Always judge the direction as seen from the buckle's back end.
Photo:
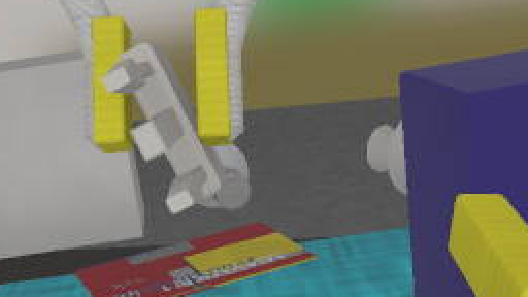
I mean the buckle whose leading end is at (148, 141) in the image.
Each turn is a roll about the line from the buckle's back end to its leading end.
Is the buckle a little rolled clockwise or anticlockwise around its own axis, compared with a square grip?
Clockwise
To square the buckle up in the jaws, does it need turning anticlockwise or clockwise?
Anticlockwise
